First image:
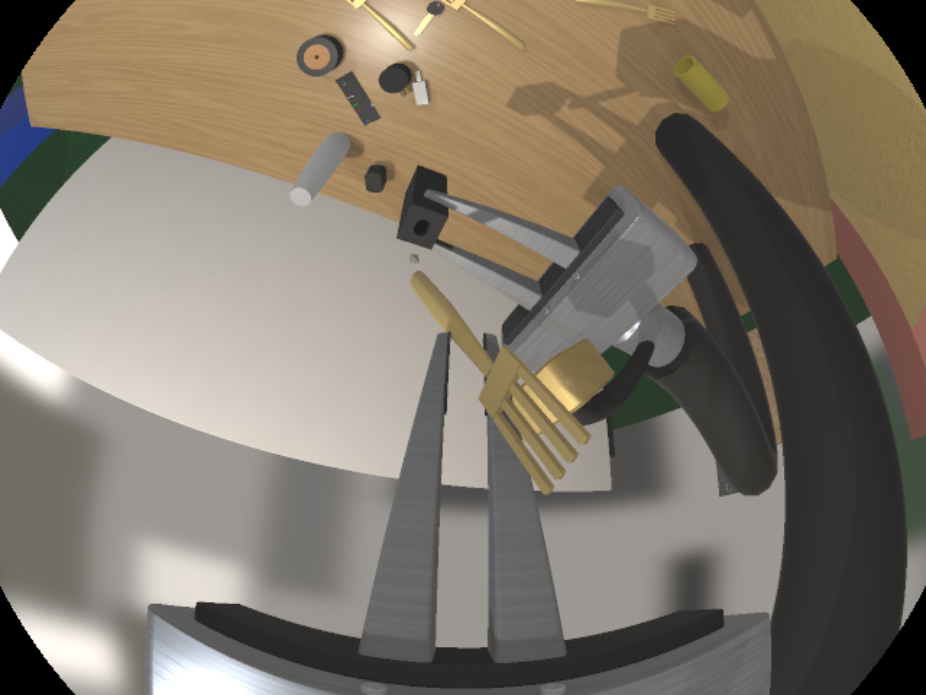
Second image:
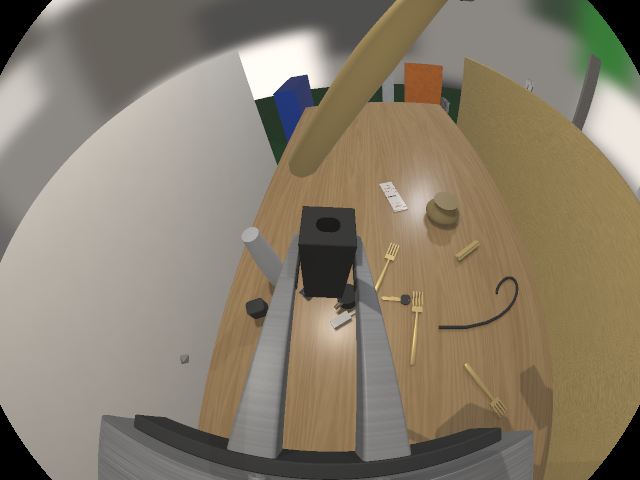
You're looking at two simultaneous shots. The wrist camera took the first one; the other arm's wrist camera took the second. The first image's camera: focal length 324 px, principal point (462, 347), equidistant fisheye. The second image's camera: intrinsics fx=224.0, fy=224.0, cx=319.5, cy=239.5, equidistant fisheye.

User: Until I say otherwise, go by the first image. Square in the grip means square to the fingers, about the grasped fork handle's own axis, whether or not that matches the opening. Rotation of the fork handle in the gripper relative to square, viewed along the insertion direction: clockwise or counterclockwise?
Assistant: Clockwise
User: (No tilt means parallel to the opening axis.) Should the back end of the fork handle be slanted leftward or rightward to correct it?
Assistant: It should be slanted leftward.
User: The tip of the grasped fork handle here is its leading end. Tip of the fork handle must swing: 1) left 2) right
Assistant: 2
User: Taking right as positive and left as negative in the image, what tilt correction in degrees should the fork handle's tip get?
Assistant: 15.5°
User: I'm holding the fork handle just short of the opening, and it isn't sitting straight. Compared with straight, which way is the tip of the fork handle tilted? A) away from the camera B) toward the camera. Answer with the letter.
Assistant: A
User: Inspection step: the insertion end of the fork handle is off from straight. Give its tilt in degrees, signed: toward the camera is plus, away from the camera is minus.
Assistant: -22.2°
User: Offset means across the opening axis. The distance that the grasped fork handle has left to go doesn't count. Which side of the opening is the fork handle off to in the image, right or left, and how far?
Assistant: Left, 1 mm
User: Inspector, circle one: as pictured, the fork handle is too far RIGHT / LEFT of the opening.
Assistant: Left
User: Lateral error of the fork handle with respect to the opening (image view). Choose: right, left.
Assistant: Left
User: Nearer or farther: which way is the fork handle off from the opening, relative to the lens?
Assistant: Farther
